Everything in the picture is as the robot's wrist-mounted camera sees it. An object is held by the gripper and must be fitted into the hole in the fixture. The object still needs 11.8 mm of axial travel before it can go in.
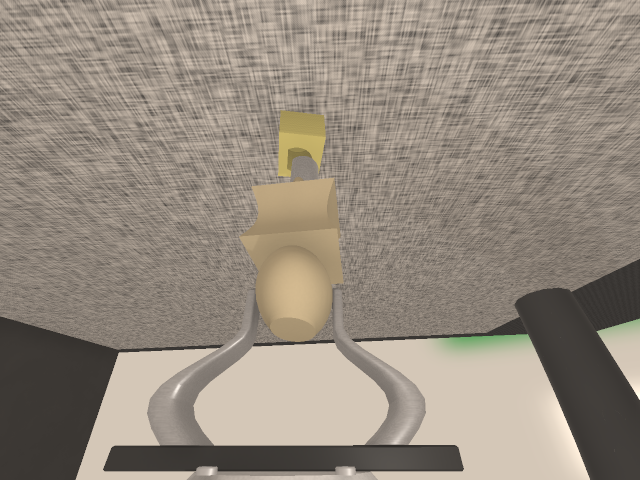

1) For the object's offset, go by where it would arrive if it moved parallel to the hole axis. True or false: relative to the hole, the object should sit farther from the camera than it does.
True

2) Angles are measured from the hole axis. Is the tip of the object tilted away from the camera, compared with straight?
Yes

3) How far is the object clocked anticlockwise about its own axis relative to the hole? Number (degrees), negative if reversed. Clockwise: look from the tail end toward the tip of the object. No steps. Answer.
15.7

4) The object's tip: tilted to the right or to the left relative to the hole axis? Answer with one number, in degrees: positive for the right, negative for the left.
2.5

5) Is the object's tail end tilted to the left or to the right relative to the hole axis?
Left
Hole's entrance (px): (297, 160)
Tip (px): (303, 168)
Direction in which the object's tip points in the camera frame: [0.00, -0.78, 0.63]
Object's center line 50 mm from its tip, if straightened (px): (303, 231)
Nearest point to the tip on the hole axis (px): (296, 172)
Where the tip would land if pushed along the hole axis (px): (303, 155)
